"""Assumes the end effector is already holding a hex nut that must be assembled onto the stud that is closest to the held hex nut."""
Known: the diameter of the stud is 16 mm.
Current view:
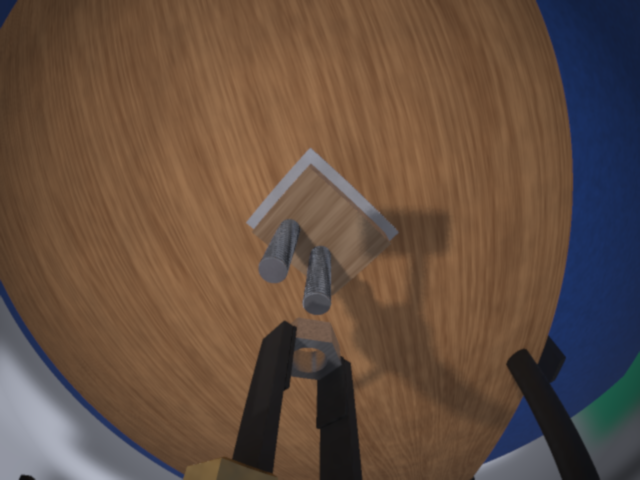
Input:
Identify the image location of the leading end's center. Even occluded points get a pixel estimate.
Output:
[308, 339]

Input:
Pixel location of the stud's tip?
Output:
[316, 304]

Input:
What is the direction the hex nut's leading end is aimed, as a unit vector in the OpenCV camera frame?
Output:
[-0.03, -0.36, 0.93]

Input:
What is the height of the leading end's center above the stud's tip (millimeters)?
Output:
24.1 mm

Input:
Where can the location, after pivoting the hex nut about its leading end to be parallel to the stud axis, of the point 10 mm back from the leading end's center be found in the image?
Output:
[307, 355]

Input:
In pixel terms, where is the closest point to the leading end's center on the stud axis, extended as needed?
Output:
[314, 335]

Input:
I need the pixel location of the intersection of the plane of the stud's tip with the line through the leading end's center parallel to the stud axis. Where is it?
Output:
[311, 309]

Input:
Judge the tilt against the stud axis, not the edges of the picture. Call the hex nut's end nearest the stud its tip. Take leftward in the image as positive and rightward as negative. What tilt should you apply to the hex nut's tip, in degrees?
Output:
-3°

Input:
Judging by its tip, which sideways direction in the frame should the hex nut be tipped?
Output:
Right

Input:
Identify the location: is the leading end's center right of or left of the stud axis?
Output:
left

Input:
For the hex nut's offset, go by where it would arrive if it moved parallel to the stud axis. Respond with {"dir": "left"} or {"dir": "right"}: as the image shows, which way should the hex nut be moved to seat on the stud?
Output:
{"dir": "right"}

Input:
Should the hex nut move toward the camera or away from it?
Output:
toward

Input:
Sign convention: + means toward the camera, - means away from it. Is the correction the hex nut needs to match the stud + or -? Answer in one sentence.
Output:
The correction is +.

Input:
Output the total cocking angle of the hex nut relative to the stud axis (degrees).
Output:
4°
